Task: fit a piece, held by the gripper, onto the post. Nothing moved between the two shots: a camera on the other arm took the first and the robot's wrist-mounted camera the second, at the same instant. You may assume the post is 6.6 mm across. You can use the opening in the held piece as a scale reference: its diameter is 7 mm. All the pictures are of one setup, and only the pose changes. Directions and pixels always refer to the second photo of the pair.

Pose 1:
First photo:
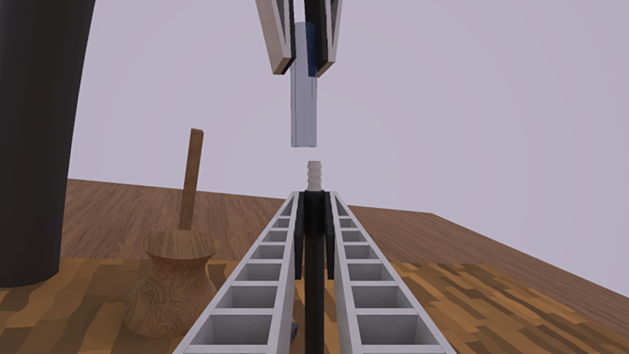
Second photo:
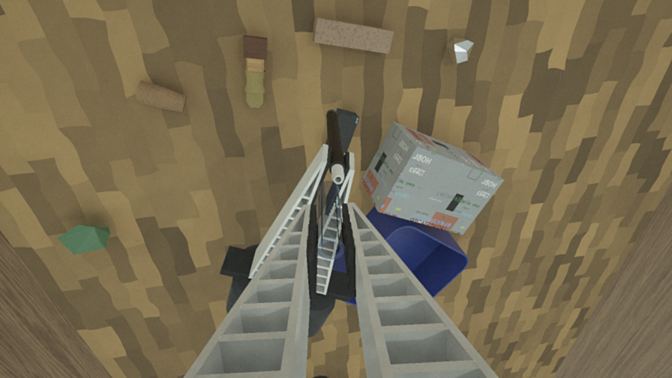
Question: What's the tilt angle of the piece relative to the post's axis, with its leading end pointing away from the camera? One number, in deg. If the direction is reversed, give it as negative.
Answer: 0
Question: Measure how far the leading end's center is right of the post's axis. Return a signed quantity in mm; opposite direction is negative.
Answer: -6
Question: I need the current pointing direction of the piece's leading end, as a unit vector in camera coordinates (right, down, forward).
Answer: [-0.04, -0.47, 0.88]

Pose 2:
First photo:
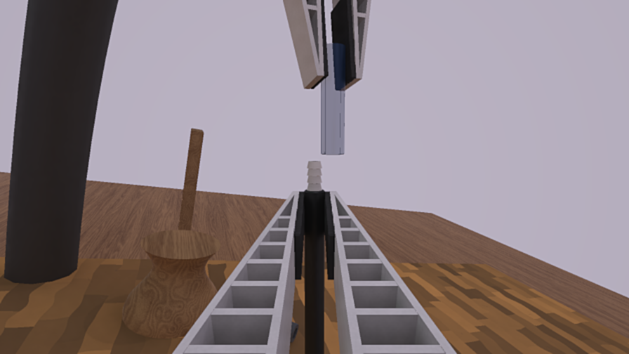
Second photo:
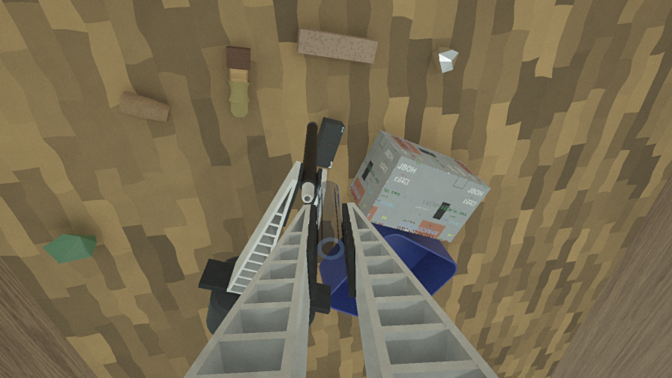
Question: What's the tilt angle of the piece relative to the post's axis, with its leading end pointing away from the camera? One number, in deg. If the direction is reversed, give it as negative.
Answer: 0
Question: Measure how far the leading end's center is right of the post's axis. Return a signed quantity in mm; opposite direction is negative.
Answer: +11
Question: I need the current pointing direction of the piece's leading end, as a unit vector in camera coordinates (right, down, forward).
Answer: [-0.04, -0.47, 0.88]

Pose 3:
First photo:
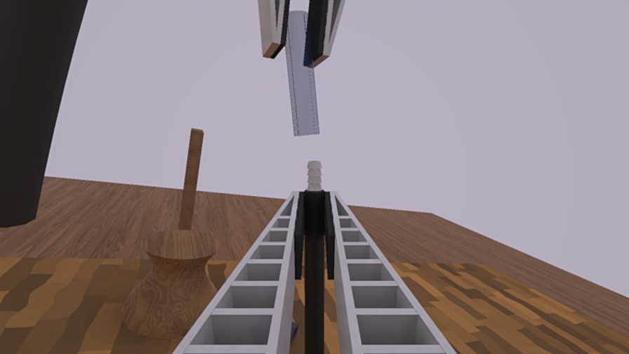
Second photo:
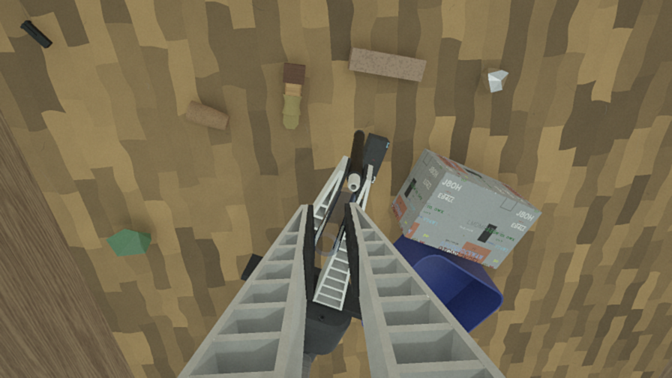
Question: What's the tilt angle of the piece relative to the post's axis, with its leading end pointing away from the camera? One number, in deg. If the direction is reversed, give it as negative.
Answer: 0
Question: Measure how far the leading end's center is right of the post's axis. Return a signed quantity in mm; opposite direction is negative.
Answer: -4
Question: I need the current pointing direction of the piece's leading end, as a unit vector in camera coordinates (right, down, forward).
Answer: [0.18, -0.36, 0.91]

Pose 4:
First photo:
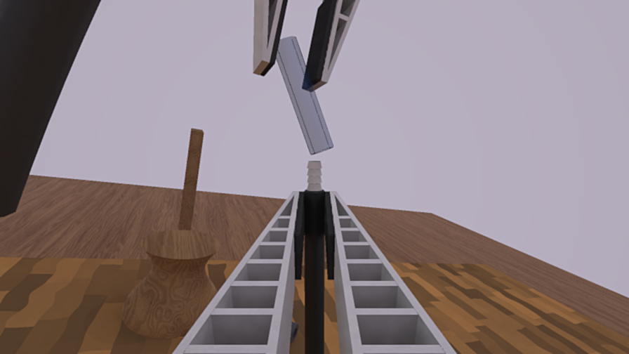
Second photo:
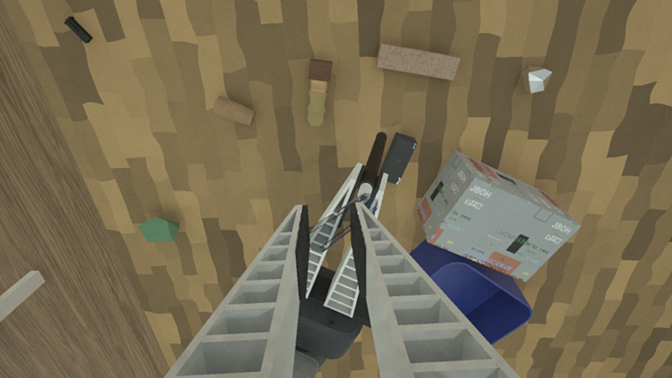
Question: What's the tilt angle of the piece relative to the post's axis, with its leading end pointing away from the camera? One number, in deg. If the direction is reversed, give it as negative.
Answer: +2
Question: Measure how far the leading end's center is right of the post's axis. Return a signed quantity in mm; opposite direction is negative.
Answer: +3
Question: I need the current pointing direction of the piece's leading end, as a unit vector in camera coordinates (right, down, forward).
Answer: [0.50, -0.26, 0.82]
